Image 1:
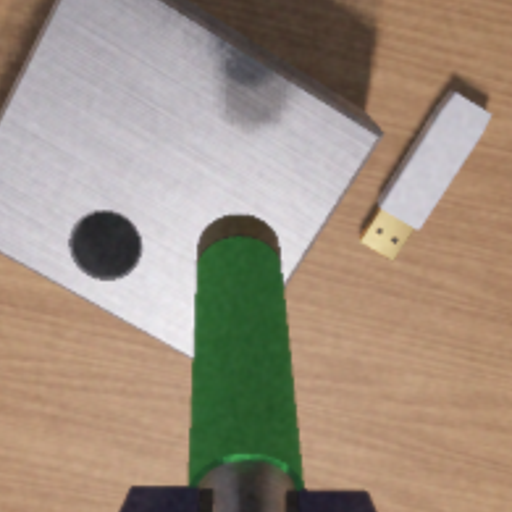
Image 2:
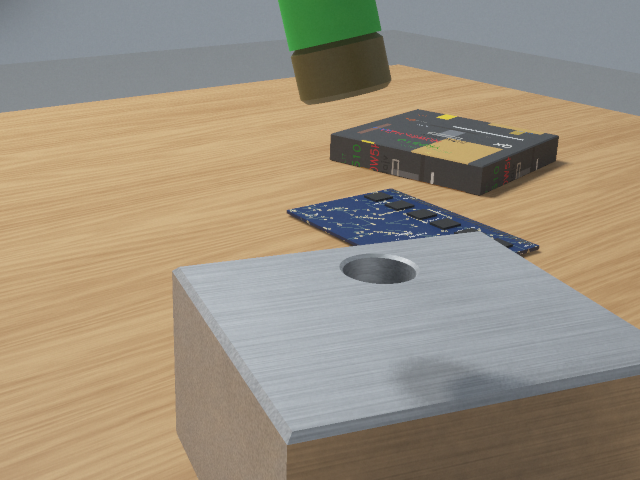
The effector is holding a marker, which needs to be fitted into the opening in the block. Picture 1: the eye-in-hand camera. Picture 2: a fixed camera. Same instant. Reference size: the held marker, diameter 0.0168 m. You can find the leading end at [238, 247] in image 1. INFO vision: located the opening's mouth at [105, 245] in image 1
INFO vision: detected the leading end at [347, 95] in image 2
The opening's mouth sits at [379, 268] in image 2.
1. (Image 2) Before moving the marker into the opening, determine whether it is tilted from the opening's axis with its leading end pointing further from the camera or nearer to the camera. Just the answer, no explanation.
Nearer
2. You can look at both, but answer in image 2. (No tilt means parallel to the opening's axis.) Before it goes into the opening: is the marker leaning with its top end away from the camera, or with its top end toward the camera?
away
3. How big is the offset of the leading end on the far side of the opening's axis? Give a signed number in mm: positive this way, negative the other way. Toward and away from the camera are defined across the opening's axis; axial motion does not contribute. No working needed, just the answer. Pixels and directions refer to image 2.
-36.5
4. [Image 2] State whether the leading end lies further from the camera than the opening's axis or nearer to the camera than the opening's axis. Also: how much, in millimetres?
Nearer, 36.5 mm
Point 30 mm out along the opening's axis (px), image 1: [84, 280]
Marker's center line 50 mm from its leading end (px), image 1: [243, 414]
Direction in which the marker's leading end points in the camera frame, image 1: [-0.03, -0.59, 0.81]
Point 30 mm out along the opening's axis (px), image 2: [386, 144]
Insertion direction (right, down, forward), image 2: [-0.03, 0.94, 0.35]
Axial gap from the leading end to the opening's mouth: 48.1 mm
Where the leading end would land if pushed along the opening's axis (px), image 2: [336, 334]
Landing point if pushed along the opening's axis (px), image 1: [242, 196]
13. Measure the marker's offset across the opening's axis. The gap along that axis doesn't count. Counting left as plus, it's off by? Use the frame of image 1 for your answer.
-35.1 mm
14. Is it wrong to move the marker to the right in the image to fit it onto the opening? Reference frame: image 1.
Yes
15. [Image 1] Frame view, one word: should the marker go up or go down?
down
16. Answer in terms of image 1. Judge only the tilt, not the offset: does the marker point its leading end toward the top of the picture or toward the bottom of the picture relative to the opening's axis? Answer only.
Up
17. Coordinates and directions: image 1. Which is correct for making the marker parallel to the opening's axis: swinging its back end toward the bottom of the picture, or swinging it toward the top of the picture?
Up
